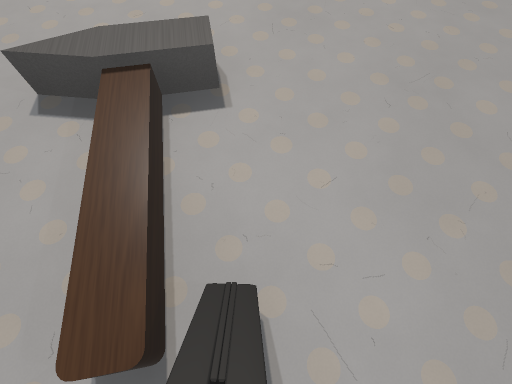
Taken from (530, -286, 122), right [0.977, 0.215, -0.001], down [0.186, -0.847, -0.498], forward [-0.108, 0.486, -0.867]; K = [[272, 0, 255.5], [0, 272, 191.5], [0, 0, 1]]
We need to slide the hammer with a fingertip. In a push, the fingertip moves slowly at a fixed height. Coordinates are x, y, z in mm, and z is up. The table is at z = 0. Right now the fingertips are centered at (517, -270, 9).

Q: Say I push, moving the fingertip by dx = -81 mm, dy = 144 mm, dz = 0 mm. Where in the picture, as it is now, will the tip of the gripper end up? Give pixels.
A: (171, 48)

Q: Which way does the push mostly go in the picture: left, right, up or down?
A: up

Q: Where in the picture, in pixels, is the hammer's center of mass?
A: (138, 68)

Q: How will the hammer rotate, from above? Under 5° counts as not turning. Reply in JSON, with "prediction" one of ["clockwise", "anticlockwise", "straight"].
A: {"prediction": "anticlockwise"}

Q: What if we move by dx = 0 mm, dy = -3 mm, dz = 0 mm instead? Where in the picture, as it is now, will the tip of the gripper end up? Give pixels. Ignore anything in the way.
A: (230, 300)

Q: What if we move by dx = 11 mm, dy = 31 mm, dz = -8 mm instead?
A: (272, 232)
